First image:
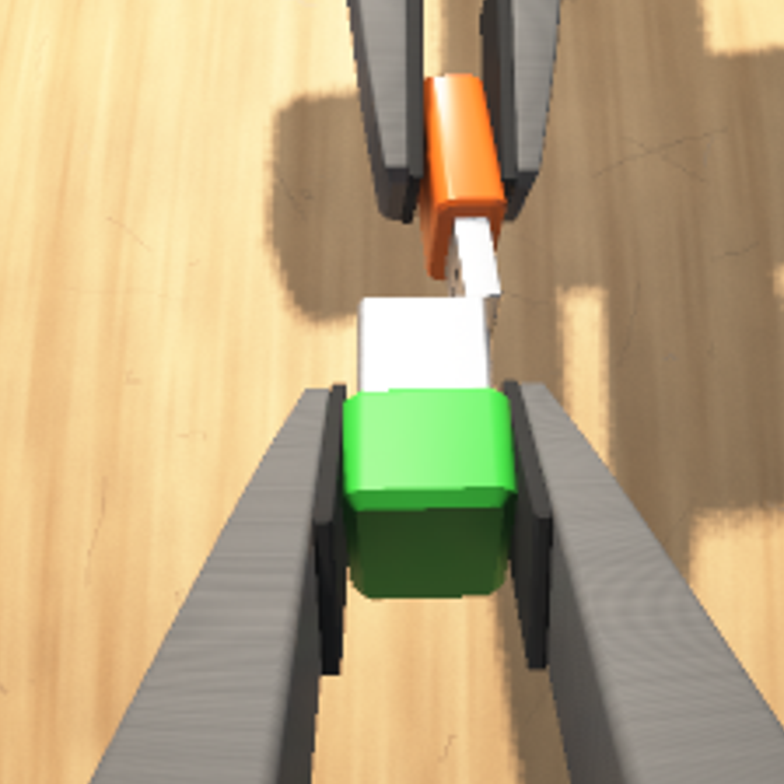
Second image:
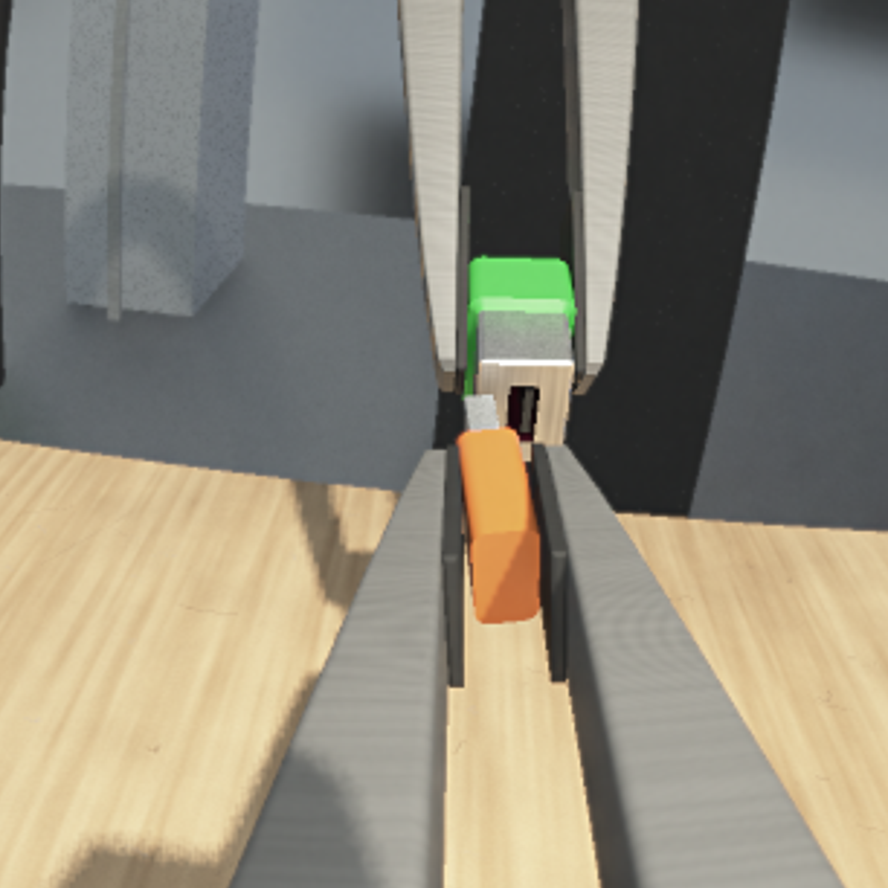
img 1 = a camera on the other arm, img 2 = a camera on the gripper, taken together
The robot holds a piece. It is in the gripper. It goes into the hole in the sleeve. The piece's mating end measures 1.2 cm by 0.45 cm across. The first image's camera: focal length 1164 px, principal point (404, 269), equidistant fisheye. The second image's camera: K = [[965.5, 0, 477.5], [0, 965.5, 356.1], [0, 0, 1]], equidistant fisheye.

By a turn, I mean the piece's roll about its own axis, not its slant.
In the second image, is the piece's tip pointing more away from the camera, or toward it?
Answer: away
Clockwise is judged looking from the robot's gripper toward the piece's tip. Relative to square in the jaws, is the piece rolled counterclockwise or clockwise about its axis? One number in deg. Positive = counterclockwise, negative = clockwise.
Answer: 0
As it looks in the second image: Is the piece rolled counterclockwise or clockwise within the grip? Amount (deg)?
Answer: 0°
